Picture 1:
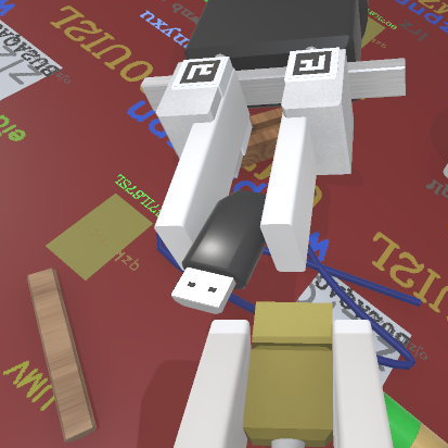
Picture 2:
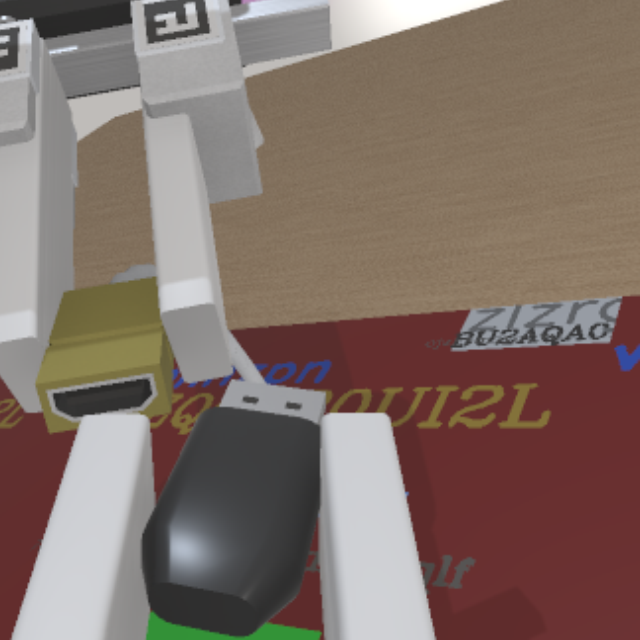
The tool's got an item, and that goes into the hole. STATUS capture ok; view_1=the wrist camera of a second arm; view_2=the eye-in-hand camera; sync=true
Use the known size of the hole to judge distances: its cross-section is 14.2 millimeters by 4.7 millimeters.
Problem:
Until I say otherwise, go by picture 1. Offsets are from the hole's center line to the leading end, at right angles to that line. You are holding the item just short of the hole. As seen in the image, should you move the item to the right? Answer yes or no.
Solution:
Yes

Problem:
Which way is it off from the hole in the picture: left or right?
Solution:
Left

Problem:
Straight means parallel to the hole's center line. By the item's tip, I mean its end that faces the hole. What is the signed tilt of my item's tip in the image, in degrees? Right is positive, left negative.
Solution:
-17°

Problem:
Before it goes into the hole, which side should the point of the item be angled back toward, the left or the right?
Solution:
It should be angled back toward the right.

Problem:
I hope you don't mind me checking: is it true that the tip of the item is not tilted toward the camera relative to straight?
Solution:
Yes

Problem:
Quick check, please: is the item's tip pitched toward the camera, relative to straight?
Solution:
No

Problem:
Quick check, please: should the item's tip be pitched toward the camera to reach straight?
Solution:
Yes

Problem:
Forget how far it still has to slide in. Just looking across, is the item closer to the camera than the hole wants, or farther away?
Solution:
farther away

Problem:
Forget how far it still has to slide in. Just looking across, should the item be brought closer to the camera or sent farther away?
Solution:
closer
